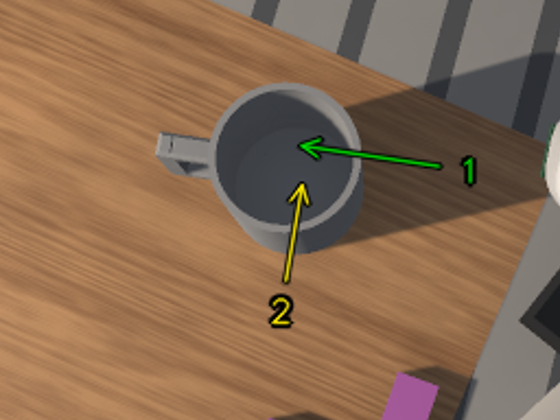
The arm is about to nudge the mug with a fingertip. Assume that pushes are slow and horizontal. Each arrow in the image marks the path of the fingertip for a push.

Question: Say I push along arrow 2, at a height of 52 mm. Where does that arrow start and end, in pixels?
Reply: From [285, 281] to [302, 185]

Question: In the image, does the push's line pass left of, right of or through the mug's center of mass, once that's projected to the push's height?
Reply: Right of it

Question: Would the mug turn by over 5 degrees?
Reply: Yes.
